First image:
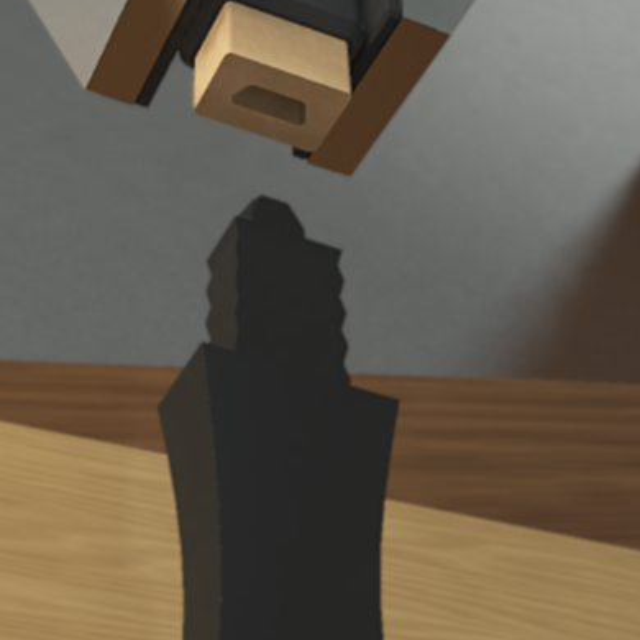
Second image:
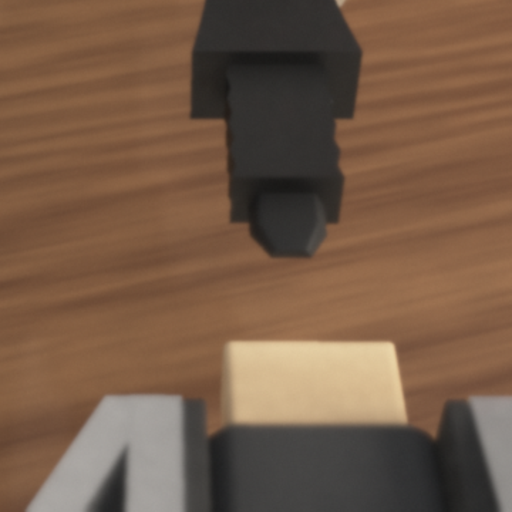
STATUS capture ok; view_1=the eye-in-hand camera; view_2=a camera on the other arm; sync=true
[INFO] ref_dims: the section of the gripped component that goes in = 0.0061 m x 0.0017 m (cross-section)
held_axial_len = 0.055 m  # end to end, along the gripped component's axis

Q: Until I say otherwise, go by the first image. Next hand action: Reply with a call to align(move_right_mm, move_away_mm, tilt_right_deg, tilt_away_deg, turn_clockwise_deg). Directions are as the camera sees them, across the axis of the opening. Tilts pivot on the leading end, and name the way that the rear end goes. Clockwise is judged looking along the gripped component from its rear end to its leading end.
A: align(0.1, -0.3, 0, 0, 0)
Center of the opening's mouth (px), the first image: (272, 103)
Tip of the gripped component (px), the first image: (272, 202)
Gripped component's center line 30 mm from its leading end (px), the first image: (279, 524)
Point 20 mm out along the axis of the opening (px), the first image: (276, 280)
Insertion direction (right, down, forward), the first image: [0.07, -0.78, 0.62]
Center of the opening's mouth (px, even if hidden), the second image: (305, 374)
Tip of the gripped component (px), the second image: (291, 254)
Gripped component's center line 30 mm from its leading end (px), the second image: (267, 18)
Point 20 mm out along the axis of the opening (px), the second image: (283, 173)
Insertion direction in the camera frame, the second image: [-0.01, 0.67, -0.74]
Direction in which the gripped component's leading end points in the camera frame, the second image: [-0.01, 0.67, -0.74]
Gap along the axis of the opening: 11.4 mm
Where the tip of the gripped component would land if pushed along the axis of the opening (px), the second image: (304, 376)
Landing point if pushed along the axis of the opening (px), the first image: (270, 106)
